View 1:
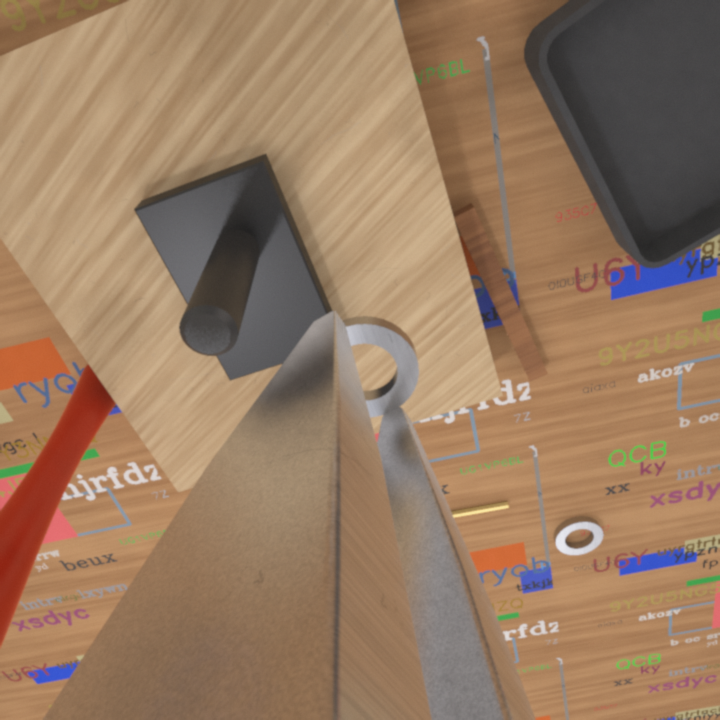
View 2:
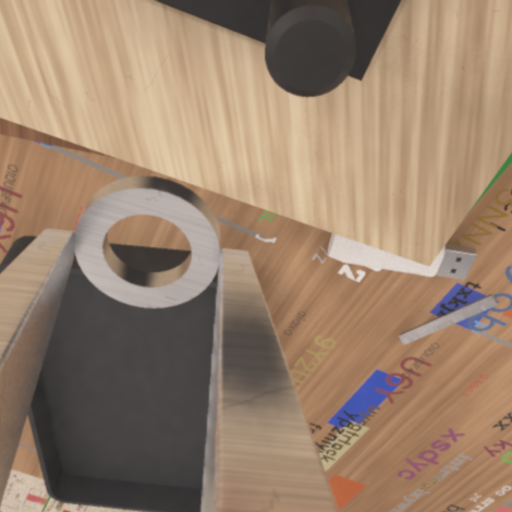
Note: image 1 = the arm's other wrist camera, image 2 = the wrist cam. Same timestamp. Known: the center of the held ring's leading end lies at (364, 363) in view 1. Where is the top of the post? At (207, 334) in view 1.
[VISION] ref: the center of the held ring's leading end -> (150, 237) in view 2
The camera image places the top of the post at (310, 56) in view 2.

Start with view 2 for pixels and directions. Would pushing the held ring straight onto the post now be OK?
Not yet. Tilt the held ring's back end 4 degrees left, pivoting on its leading end. Move the held ring 20.5 mm right and 33.5 mm to the near side. Then slide it straight on.
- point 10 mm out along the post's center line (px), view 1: (200, 355)
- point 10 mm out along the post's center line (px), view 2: (310, 80)
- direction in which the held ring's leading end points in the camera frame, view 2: [0.02, -0.63, 0.78]
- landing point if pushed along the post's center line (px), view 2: (161, 204)
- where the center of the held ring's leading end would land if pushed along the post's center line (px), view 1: (362, 340)

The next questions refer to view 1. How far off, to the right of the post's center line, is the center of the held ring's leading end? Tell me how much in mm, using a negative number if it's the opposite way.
39.0
